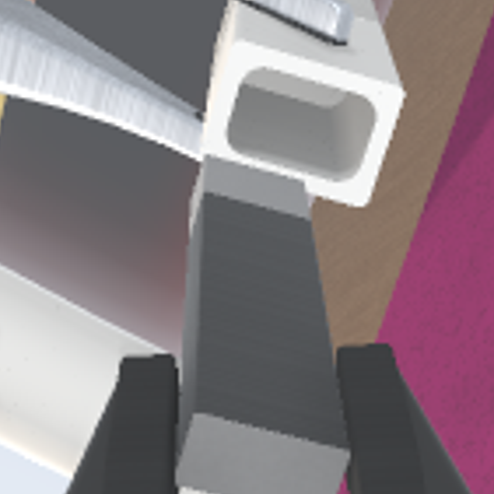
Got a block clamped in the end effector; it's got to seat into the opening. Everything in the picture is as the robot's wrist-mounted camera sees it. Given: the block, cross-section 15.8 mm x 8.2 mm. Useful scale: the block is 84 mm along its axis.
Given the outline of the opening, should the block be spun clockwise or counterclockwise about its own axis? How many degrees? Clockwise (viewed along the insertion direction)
0 degrees
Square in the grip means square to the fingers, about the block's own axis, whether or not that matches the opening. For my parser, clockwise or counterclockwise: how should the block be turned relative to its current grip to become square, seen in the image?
counterclockwise
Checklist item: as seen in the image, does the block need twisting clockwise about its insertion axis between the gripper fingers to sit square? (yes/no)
No
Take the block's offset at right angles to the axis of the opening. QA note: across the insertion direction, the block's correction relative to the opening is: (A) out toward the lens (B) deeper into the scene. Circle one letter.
A
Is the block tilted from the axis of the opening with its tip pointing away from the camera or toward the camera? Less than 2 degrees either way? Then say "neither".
neither
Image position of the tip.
[247, 192]
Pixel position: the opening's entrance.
[301, 125]
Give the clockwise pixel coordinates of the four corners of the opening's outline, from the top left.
[246, 61], [383, 101], [353, 187], [220, 149]
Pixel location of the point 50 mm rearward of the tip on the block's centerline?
[254, 326]
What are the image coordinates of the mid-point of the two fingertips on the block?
[258, 393]
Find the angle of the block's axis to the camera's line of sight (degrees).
19 degrees
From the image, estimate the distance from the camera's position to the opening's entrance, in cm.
23.9 cm
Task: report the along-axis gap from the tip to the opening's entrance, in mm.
19 mm
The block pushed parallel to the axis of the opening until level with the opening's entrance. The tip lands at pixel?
[249, 155]
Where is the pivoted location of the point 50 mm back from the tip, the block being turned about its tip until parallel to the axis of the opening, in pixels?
[242, 325]
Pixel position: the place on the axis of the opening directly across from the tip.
[303, 160]
